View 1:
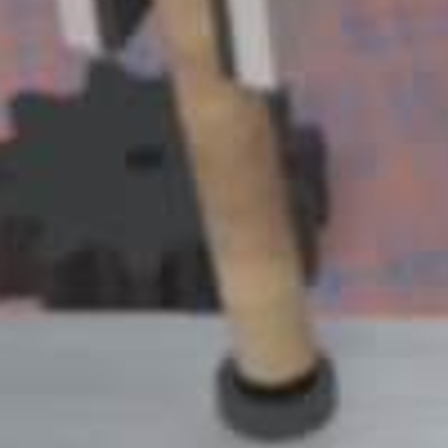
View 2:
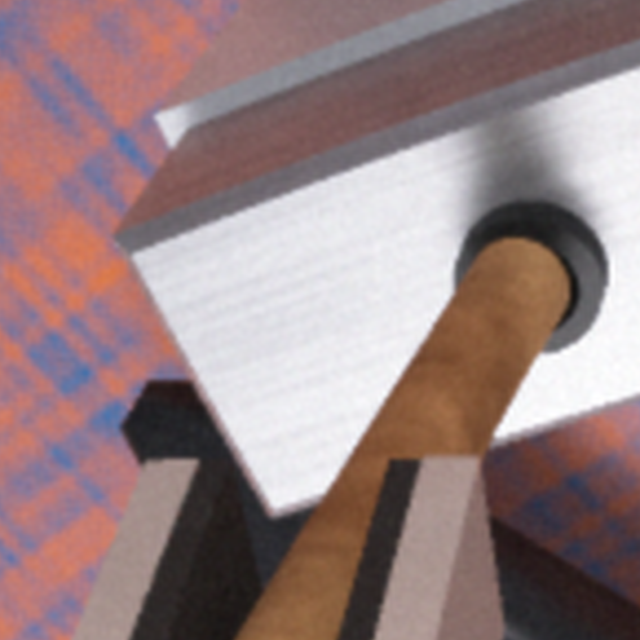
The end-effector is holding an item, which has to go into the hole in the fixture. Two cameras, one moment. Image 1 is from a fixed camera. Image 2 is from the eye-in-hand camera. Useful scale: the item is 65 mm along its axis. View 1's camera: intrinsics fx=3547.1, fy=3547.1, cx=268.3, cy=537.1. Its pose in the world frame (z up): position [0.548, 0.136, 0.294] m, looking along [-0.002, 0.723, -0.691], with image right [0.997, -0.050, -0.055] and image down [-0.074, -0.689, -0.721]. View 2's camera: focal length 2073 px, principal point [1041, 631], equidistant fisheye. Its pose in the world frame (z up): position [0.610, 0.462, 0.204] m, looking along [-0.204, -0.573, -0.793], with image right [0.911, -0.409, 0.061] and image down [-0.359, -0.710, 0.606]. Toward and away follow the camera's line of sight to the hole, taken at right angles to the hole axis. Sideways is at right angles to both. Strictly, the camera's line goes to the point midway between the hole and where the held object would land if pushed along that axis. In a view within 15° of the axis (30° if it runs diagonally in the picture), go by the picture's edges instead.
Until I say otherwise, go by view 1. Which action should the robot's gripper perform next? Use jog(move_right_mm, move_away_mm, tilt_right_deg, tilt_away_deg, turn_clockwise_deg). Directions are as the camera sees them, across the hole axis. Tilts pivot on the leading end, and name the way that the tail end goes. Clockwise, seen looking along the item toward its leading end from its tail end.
jog(-0.5, -1.2, 7, -4, 0)
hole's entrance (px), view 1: [275, 377]
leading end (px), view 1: [279, 365]
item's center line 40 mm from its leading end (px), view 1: [206, 32]
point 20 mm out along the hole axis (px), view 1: [264, 222]
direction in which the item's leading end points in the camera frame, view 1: [0.17, 0.75, 0.64]
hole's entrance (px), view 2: [527, 289]
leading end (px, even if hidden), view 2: [524, 278]
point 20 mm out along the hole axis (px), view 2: [486, 420]
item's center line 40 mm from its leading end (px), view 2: [352, 567]
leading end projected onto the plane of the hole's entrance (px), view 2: [525, 275]
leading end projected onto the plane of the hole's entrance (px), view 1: [279, 369]
